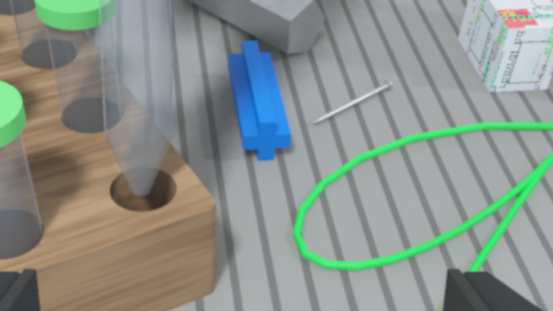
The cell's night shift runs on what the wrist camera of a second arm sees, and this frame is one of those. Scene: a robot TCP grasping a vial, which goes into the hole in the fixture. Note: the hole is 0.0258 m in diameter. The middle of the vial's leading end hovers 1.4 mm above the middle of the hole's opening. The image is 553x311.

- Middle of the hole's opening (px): (143, 189)
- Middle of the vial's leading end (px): (140, 193)
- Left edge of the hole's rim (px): (109, 191)
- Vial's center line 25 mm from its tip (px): (138, 127)
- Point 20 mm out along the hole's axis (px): (139, 147)
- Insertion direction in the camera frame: [-0.03, 0.68, 0.74]
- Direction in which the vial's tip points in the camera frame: [-0.02, 0.92, 0.39]
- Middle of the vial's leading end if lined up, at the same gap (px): (143, 186)
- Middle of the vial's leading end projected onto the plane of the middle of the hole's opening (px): (141, 195)

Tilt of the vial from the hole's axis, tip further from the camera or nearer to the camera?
Nearer

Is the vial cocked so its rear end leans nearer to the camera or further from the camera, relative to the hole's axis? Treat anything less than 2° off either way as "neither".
Further

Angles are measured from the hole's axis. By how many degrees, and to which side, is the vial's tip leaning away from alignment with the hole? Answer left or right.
3 degrees, left

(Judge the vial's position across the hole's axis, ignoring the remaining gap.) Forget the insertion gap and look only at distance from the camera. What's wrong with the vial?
Too close to the camera.

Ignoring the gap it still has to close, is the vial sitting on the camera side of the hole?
Yes
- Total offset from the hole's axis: 4 mm
